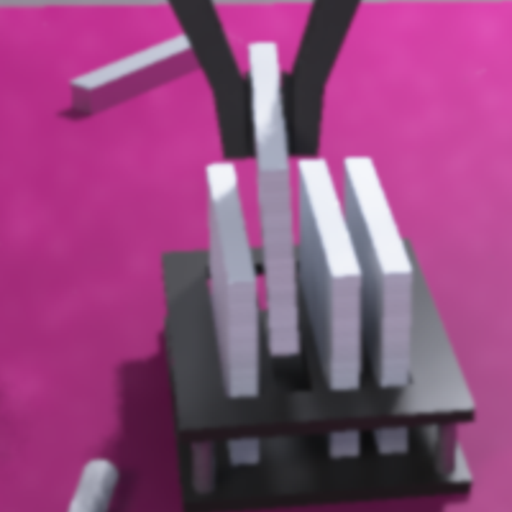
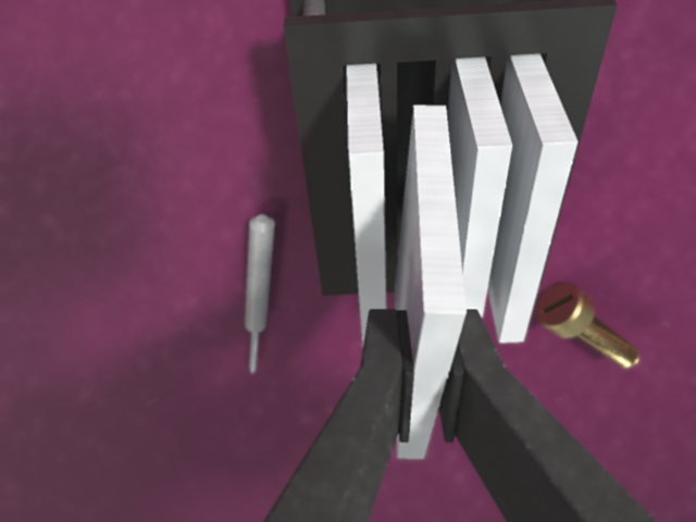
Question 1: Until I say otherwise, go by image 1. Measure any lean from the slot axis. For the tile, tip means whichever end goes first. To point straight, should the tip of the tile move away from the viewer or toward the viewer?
toward
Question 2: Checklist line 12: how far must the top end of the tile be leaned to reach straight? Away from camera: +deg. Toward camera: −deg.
5°
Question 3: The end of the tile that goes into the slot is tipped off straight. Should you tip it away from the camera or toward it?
toward
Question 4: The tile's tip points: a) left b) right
b
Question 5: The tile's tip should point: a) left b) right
a
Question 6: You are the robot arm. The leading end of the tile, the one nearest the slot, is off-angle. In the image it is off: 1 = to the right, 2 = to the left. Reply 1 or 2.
1
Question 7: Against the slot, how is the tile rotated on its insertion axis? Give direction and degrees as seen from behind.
Clockwise 3°
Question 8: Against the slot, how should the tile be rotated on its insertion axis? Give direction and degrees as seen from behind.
Anticlockwise 3°
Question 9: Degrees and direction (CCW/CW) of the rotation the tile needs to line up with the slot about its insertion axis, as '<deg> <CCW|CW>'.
3 CCW
